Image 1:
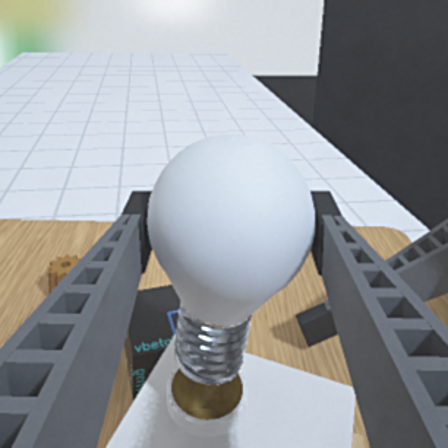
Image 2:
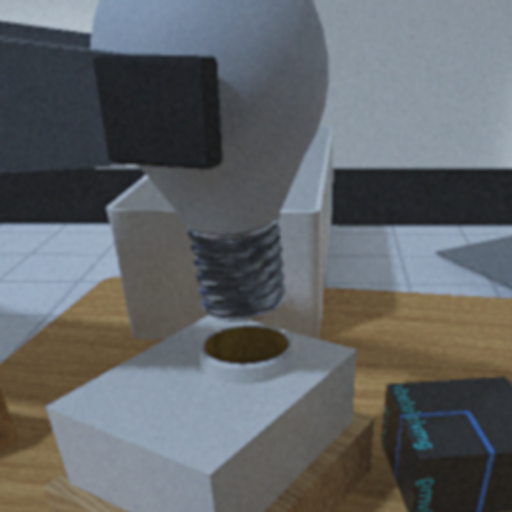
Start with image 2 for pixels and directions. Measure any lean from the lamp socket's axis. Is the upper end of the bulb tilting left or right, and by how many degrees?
Left, 3 degrees

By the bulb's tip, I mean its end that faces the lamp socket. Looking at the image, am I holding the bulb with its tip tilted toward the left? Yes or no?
No

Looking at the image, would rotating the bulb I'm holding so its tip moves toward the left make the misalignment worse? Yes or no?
No

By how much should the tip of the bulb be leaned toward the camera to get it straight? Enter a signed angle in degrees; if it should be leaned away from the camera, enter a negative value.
5°
